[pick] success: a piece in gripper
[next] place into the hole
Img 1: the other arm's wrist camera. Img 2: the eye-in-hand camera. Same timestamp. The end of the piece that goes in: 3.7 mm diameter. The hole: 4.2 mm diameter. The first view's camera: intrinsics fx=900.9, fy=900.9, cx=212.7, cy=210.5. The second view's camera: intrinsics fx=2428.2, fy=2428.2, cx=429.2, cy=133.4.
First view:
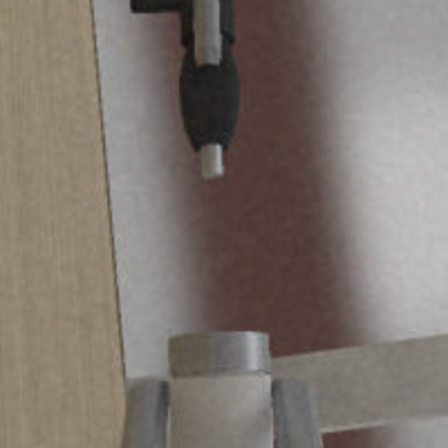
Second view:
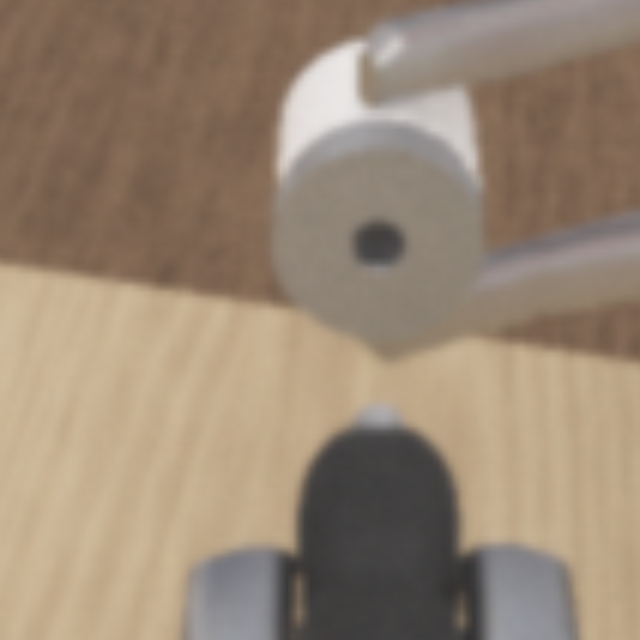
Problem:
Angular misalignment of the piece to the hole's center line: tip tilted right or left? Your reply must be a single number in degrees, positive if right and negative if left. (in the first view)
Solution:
0
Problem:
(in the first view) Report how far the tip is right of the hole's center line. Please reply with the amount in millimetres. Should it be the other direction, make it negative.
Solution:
0
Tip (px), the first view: [212, 175]
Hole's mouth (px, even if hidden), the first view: [218, 337]
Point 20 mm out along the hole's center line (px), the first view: [214, 219]
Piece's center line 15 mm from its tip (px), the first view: [209, 94]
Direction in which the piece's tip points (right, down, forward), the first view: [0.03, 0.97, -0.24]
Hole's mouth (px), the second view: [378, 245]
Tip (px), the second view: [377, 426]
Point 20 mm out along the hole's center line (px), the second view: [379, 368]
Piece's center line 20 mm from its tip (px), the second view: [379, 592]
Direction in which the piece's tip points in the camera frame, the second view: [-0.02, -0.39, 0.92]
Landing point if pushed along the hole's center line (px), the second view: [376, 248]
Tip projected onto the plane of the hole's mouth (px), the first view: [217, 337]
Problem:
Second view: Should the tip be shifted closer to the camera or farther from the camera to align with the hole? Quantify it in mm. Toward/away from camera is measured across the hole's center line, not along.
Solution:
0 mm
